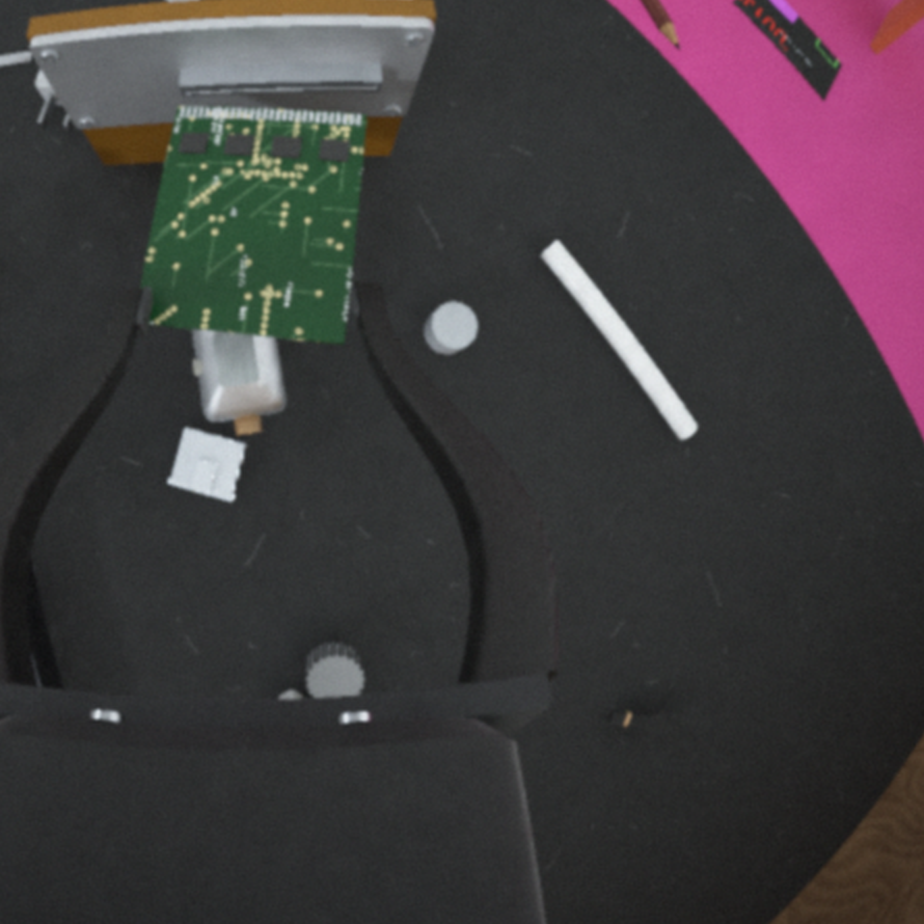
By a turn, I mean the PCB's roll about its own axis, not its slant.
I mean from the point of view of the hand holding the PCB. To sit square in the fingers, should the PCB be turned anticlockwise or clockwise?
clockwise

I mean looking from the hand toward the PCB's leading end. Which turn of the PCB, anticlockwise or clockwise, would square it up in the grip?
clockwise
